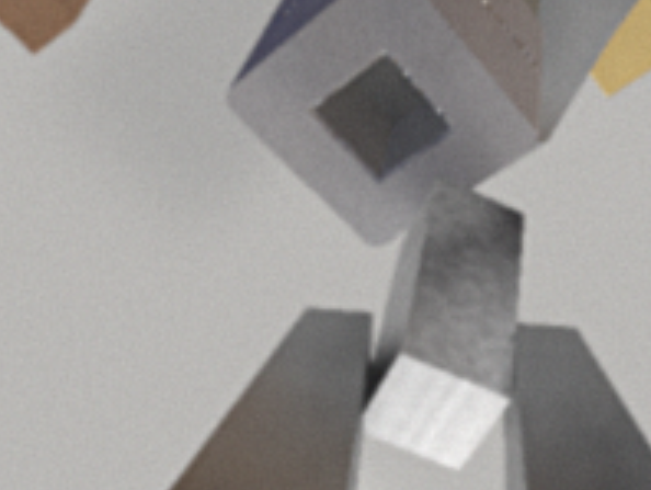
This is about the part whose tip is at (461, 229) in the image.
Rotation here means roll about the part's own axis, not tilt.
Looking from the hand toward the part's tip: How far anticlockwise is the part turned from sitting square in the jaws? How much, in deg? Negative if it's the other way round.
-20
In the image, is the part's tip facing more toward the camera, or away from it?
Away
